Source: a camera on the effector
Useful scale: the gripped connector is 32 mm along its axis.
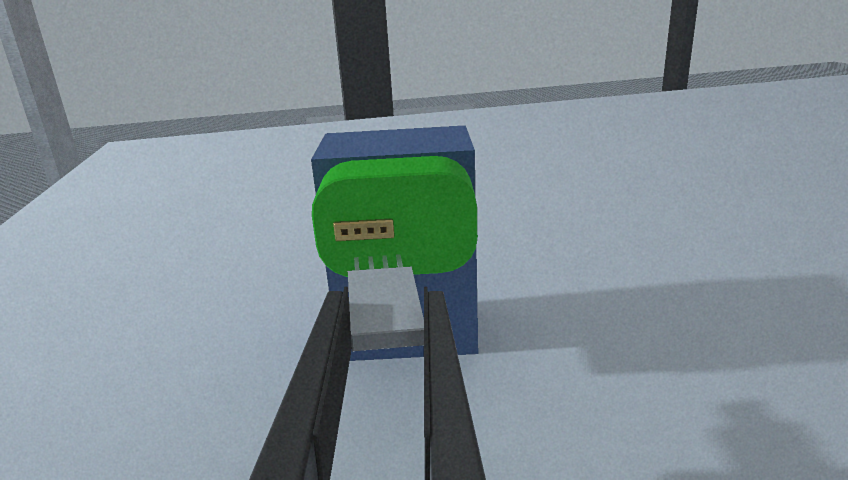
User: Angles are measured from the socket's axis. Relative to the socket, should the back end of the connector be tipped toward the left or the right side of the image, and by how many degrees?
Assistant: Toward the left side, 8 degrees
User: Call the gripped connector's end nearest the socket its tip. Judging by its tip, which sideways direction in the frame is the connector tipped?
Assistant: Left
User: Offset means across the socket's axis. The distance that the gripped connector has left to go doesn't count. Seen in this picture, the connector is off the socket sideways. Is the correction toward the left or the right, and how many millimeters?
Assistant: Toward the left, 4.5 mm
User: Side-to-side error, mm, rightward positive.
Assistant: 4.5 mm
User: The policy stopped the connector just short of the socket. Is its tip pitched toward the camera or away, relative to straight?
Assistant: Its tip is pitched toward the camera.
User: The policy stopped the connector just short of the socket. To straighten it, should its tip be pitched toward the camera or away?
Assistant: Its tip should be pitched away from the camera.
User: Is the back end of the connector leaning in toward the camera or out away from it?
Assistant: away
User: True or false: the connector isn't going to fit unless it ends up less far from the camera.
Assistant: True
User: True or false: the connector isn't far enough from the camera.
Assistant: False
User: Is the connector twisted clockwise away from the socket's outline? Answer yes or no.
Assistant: Yes
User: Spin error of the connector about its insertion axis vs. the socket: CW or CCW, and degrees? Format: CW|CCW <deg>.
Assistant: CW 3
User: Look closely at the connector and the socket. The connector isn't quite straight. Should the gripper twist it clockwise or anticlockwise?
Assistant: anticlockwise
